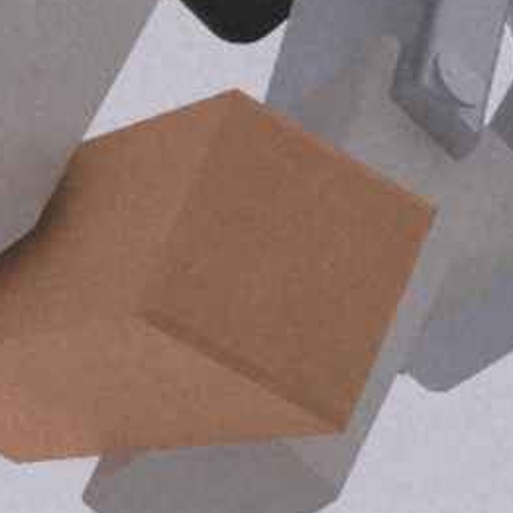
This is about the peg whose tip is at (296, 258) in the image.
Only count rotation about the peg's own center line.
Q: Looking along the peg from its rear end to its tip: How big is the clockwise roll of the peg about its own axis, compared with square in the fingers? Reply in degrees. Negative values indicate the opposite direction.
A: 13
